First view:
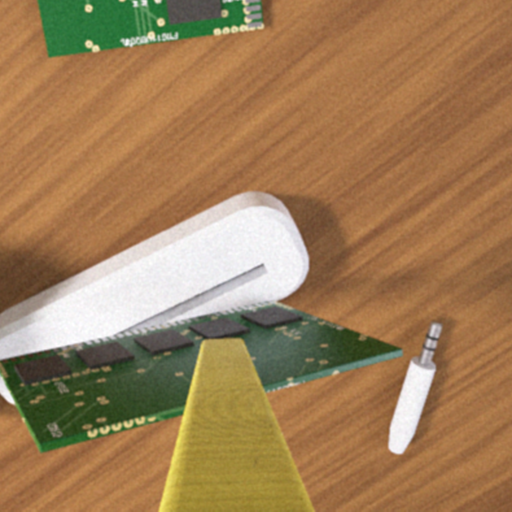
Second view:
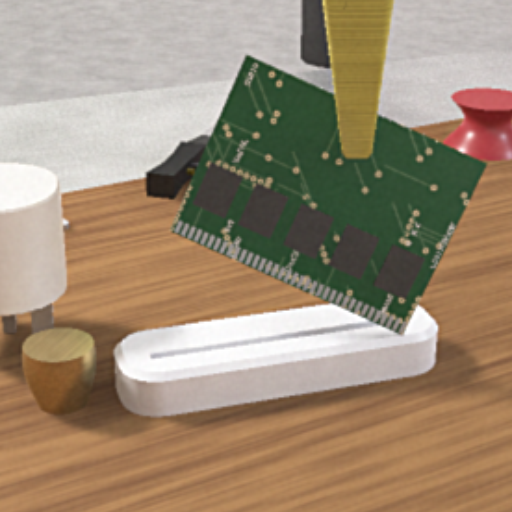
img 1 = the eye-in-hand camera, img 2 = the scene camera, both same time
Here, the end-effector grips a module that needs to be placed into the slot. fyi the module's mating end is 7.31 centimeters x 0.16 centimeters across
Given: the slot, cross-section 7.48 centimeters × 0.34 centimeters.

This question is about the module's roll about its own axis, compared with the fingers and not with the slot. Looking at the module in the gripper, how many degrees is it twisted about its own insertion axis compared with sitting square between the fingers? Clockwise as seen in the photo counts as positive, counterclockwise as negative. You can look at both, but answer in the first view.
3.3°
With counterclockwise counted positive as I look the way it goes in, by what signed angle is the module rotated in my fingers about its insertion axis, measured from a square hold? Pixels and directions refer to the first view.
-3.3°
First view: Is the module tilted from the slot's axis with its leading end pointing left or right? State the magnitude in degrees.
19.6 degrees left
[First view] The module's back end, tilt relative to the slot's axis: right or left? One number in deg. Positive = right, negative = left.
19.6
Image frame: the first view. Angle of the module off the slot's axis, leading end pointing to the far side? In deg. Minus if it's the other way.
19.0
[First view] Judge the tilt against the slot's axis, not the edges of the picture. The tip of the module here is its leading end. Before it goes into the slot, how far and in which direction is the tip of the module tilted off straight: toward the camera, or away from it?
19.0° away from the camera
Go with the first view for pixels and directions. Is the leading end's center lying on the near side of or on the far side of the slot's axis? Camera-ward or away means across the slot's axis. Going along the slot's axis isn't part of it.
near side
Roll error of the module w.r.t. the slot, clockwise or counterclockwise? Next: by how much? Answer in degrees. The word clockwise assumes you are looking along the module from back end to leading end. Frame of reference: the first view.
24.4 degrees clockwise
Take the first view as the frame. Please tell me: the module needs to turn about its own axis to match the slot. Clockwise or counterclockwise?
counterclockwise
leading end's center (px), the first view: (142, 331)
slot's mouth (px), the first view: (141, 327)
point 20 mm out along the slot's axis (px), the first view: (139, 370)
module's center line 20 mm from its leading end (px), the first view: (171, 350)
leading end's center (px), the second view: (286, 283)
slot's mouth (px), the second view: (278, 337)
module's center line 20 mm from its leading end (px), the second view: (315, 220)
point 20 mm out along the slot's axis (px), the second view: (279, 274)
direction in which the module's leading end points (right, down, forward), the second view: [-0.41, 0.89, 0.20]
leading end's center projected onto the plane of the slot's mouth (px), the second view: (285, 325)
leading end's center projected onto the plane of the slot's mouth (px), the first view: (144, 303)
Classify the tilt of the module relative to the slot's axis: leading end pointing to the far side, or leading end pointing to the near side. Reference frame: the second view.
near side
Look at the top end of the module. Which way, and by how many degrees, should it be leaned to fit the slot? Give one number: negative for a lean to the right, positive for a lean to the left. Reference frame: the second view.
+23.3°
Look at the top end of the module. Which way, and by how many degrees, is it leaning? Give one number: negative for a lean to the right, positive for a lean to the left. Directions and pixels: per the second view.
-23.3°
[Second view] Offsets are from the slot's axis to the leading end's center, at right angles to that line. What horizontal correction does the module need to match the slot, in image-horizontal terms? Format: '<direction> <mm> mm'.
left 2.0 mm
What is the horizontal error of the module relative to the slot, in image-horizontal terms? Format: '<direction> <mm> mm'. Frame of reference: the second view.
right 2.0 mm
